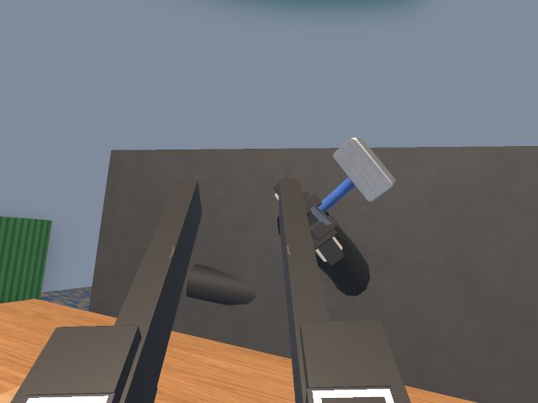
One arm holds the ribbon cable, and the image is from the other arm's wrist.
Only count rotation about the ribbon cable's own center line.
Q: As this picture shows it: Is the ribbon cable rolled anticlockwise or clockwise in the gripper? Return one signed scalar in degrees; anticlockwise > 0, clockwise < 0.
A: 9
